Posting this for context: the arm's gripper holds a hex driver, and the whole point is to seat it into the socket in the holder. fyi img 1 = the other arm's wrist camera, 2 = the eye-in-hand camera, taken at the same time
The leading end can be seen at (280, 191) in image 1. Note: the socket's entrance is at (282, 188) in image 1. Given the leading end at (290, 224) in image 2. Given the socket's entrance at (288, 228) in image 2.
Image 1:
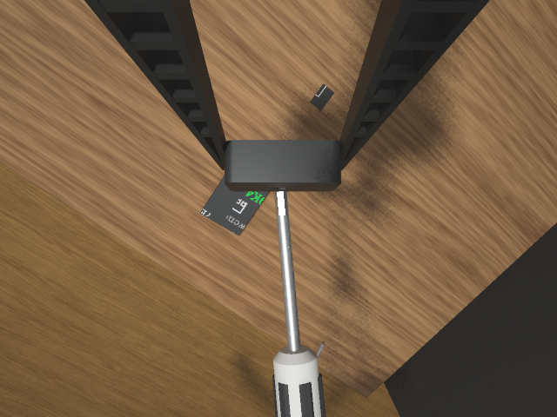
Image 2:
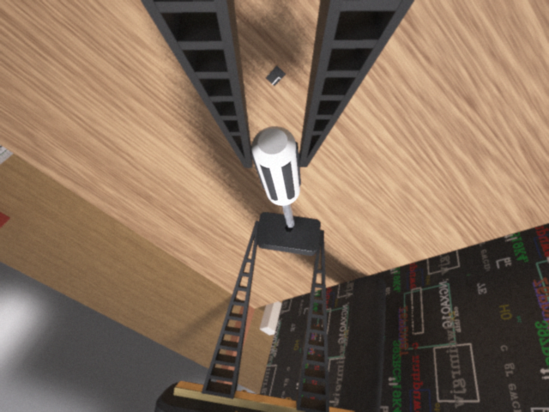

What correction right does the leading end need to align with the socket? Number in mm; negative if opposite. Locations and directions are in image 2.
-1.0
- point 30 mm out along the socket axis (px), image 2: (290, 215)

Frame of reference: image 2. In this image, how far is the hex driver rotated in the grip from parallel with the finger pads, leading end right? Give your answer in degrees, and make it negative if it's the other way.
6
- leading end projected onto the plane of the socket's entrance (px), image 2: (290, 225)
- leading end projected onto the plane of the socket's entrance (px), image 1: (280, 189)

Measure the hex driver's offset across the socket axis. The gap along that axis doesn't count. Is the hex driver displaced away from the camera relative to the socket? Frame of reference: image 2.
Yes
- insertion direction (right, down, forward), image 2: [0.02, 0.32, 0.95]
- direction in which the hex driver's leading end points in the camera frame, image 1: [-0.09, -0.99, 0.09]
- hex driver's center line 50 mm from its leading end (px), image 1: (291, 314)

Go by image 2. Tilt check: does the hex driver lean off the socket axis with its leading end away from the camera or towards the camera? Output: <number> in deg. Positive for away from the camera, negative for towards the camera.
0

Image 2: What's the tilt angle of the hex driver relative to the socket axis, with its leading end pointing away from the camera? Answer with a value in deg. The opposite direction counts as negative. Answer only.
0
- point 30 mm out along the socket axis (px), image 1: (282, 262)

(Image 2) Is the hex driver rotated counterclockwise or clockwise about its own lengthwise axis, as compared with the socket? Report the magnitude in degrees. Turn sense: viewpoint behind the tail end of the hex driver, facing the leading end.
Unclear from this view: probably between 15° clockwise and 18° counterclockwise. A closer look or another angle would help.

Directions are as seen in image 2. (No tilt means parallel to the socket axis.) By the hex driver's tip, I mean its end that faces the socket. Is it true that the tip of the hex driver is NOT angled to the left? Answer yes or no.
yes

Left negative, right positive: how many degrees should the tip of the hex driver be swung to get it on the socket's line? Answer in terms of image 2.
-5°
